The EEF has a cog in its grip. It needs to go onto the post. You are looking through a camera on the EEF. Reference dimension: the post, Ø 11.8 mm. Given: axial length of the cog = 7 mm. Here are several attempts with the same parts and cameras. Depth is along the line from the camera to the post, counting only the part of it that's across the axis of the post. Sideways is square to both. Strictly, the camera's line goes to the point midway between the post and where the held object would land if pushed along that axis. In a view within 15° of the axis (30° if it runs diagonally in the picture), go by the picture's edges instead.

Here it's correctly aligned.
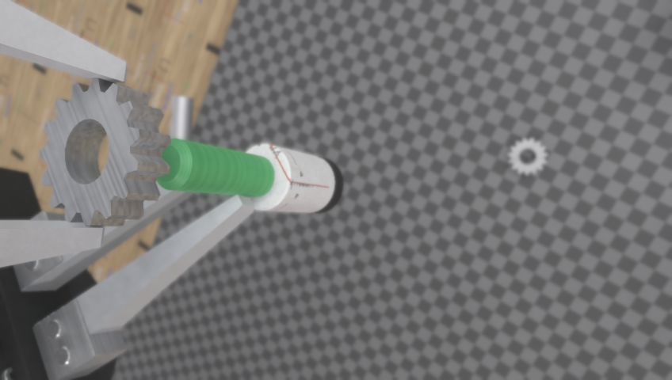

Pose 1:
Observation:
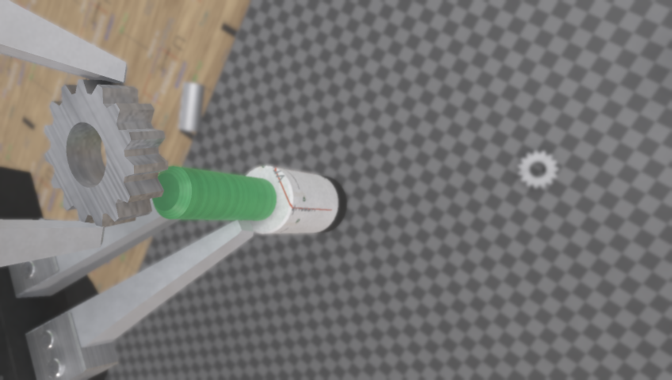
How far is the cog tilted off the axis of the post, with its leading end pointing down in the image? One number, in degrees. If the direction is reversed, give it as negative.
-12
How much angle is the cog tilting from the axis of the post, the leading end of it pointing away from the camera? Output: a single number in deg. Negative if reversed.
-3
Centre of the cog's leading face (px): (120, 152)
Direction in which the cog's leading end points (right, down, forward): [0.52, -0.14, 0.84]

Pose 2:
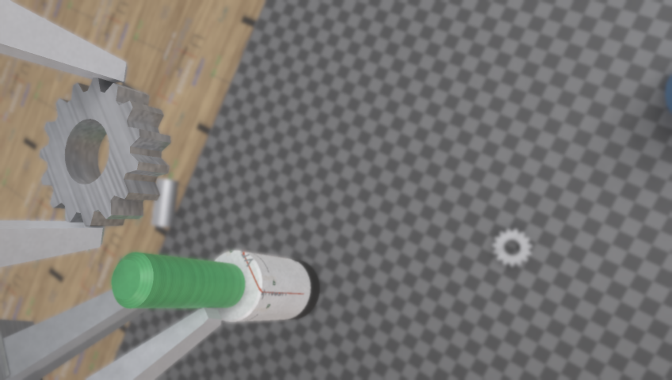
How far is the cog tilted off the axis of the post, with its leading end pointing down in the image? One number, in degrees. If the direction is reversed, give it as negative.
-8
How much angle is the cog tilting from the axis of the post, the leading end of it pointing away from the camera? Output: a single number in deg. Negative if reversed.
0
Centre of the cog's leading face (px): (119, 156)
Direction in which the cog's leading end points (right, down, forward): [0.45, 0.06, 0.89]

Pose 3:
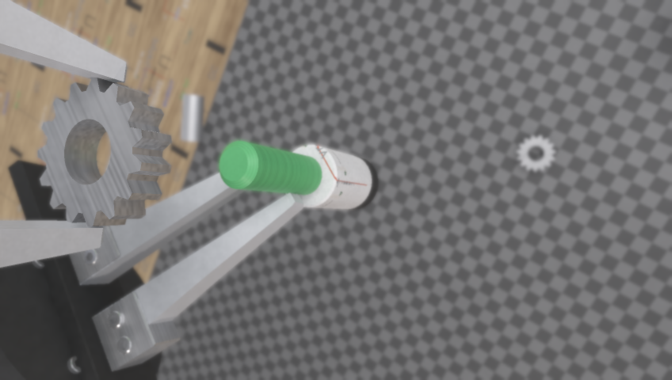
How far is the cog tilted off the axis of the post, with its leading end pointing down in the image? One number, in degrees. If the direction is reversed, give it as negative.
-1
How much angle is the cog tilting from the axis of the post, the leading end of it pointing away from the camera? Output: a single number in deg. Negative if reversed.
2
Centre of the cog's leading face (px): (118, 155)
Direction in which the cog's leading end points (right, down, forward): [0.42, 0.02, 0.91]

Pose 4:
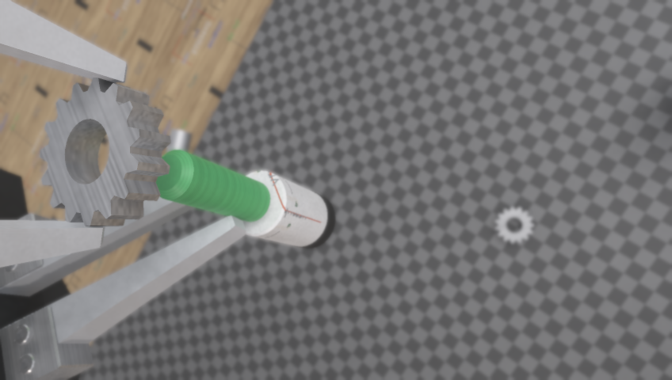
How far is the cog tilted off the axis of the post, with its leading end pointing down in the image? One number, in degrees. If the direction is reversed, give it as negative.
-9
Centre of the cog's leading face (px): (119, 156)
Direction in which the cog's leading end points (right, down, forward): [0.45, 0.06, 0.89]

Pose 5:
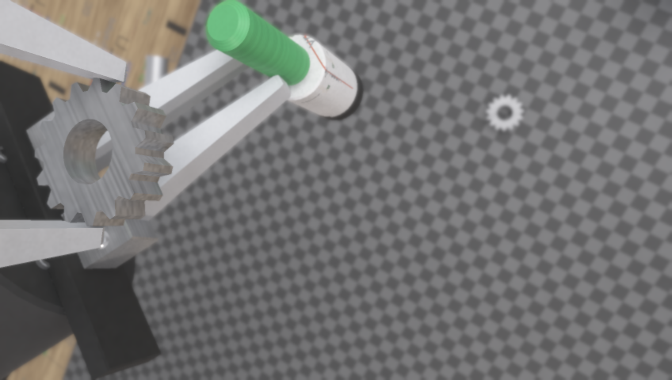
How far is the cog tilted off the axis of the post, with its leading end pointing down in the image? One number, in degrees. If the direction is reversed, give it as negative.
0
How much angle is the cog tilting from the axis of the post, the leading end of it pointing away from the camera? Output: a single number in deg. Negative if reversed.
0
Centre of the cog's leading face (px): (118, 156)
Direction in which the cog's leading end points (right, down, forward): [0.37, 0.05, 0.93]

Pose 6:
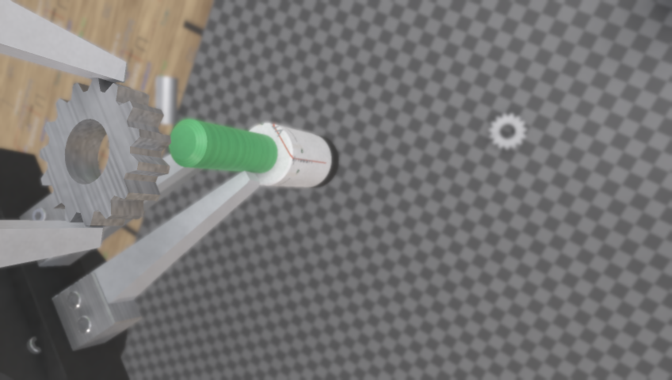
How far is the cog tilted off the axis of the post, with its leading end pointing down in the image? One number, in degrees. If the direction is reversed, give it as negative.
2
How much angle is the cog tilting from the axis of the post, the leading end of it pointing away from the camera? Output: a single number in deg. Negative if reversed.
-3
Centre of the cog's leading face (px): (119, 156)
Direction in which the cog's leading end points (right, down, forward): [0.45, 0.06, 0.89]

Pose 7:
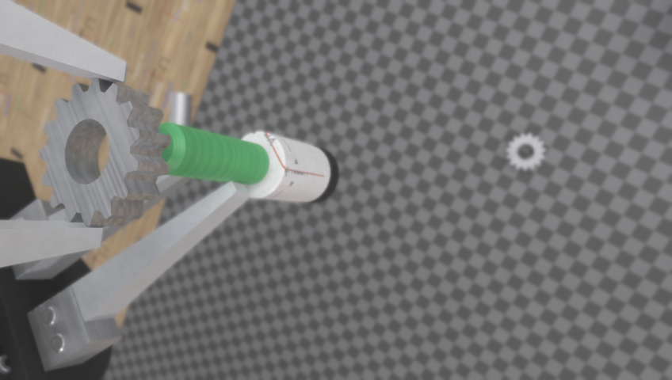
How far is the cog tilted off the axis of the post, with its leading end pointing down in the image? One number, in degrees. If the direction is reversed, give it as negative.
0
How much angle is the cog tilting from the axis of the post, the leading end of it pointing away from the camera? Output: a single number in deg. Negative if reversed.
0
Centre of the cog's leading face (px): (119, 156)
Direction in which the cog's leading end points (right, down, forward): [0.45, 0.06, 0.89]
